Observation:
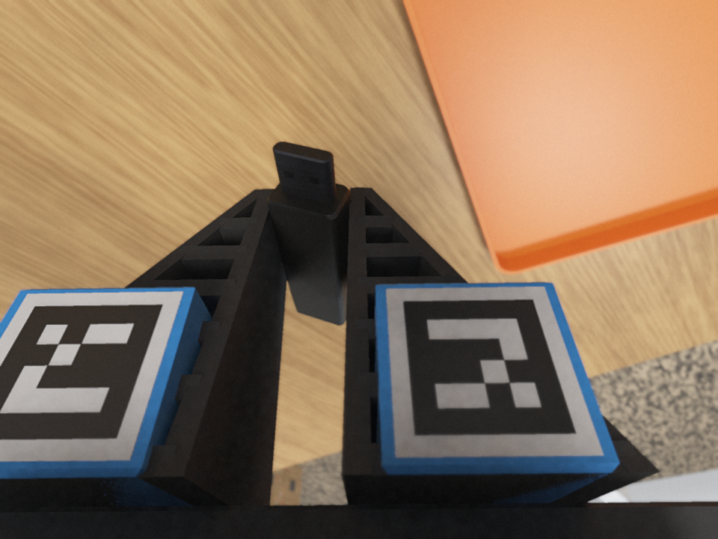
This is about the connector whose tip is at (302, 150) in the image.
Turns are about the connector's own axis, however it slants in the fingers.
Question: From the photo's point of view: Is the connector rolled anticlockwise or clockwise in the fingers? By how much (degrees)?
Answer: Clockwise, 20.9 deg
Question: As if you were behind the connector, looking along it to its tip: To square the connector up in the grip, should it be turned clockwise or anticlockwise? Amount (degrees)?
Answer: Clockwise, 20.9 deg
